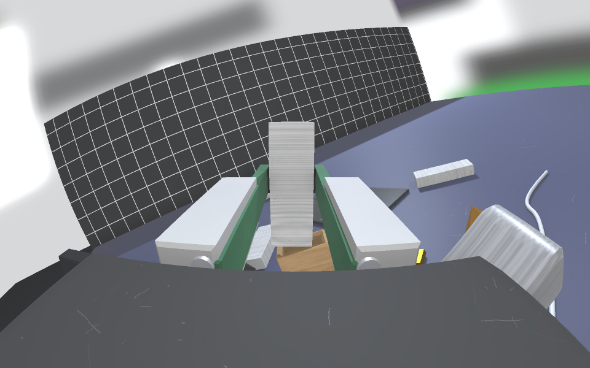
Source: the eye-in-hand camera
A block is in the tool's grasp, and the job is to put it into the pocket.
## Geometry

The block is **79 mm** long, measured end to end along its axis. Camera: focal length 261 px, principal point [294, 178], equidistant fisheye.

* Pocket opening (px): [301, 243]
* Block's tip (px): [291, 241]
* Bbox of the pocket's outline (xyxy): [281, 232, 322, 255]
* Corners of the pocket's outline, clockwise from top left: [281, 244], [319, 232], [322, 242], [281, 255]
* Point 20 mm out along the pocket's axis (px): [291, 218]
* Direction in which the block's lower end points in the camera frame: [0.00, 0.97, 0.24]
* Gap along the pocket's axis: 4.5 mm
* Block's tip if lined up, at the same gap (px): [299, 238]
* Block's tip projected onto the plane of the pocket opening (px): [294, 247]
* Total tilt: 19°
